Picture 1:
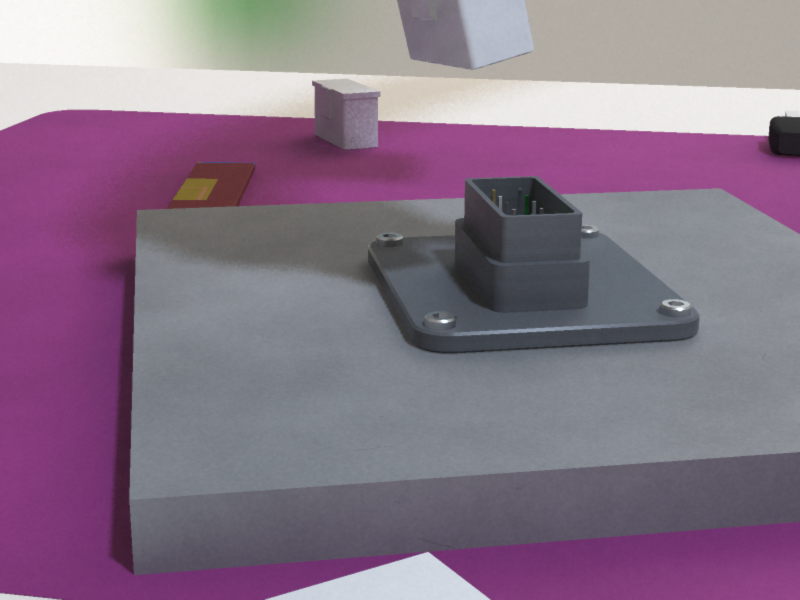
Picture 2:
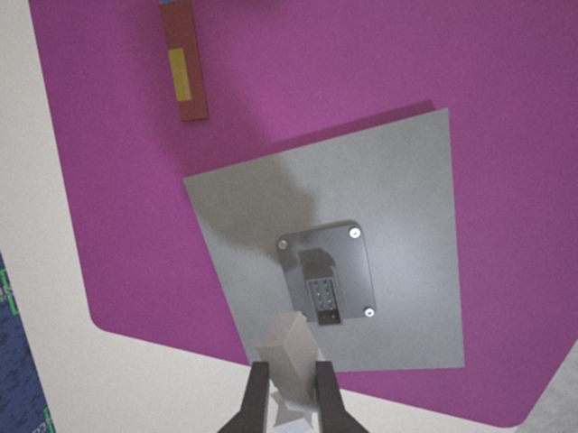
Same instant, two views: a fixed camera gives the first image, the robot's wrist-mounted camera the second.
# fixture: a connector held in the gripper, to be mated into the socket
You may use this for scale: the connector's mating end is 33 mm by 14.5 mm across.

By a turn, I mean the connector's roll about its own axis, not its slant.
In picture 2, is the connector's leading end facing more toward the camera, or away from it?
away
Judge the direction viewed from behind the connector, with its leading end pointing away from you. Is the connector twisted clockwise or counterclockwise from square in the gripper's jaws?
counterclockwise
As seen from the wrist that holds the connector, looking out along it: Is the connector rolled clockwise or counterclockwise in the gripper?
counterclockwise
